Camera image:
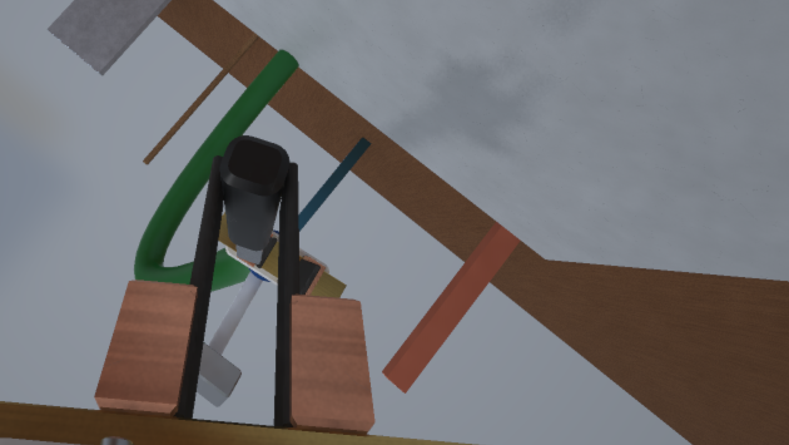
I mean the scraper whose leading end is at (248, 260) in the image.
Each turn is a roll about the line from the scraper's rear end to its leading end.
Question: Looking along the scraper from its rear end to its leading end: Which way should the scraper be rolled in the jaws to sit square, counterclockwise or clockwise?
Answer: counterclockwise
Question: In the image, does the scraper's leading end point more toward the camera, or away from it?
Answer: away
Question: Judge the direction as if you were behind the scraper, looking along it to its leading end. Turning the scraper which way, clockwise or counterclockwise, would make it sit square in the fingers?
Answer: counterclockwise
